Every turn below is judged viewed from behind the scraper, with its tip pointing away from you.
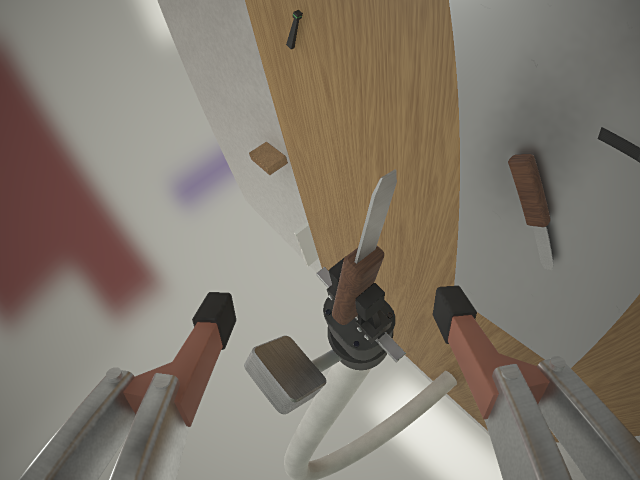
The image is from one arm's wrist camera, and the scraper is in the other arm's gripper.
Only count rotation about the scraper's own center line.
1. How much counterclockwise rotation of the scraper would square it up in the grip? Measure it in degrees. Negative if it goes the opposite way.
4
